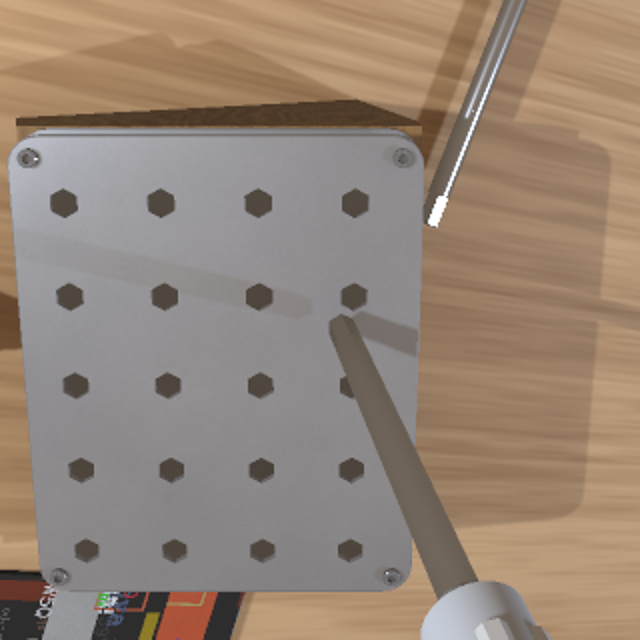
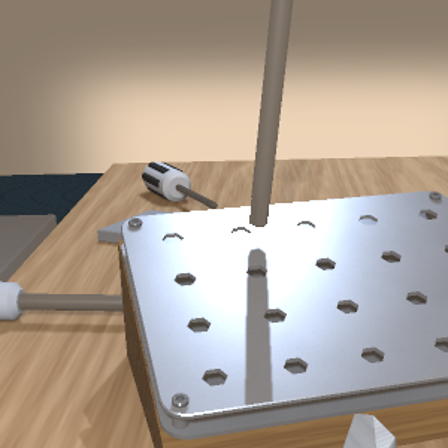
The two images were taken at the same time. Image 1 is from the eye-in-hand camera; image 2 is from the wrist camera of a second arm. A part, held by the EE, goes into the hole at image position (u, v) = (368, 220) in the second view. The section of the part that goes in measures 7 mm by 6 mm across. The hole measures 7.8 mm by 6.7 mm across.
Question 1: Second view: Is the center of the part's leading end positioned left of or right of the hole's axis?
left

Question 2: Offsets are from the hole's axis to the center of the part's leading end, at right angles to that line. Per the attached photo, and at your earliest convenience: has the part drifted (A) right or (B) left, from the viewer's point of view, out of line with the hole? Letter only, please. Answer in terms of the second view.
B

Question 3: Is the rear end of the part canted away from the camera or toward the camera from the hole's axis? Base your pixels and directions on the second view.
away

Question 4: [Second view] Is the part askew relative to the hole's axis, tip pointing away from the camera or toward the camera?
toward

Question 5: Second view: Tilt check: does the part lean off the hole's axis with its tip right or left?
left

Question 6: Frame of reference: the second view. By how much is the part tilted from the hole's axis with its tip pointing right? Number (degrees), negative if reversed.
-2

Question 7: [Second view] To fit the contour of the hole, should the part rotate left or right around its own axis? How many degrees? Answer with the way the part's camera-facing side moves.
0 deg

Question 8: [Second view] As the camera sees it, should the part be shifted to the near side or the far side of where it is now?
the far side

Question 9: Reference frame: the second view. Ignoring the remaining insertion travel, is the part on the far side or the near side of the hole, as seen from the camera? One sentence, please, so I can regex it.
It is on the near side.
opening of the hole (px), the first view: (351, 470)
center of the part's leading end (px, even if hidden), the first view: (340, 325)
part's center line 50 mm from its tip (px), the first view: (399, 458)
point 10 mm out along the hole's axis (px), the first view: (353, 494)
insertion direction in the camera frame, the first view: [0.00, -0.21, 0.98]
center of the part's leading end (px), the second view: (258, 224)
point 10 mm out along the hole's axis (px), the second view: (371, 197)
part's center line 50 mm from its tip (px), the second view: (273, 85)
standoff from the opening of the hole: 5 mm
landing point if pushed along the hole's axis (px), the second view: (257, 236)
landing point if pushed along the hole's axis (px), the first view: (339, 316)

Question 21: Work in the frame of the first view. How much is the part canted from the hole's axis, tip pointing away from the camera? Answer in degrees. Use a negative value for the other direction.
-7
